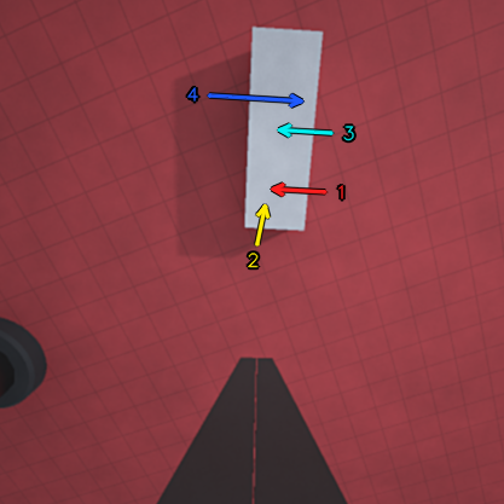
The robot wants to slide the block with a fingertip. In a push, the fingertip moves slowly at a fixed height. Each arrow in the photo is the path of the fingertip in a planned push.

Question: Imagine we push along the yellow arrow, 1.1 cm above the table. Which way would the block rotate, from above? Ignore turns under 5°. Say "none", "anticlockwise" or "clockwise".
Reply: none

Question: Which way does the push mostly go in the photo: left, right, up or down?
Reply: up

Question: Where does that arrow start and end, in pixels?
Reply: From (257, 244) to (265, 206)
